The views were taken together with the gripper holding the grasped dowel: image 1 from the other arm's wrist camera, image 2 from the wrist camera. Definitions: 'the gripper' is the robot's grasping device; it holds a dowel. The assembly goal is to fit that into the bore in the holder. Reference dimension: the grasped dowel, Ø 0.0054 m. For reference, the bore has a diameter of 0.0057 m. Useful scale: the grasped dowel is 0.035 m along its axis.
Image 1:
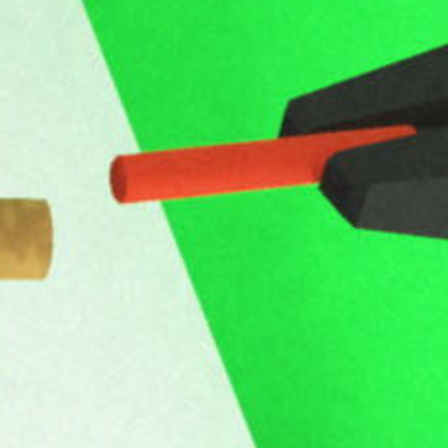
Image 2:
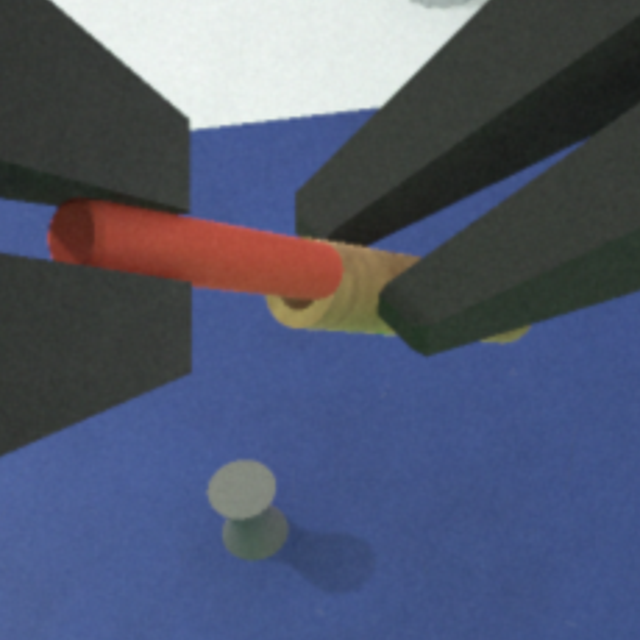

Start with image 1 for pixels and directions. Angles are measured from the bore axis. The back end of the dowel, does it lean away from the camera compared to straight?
No
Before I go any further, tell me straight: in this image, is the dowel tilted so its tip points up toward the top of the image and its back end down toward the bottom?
No
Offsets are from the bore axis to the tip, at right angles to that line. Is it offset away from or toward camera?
Toward
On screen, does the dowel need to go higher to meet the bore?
No
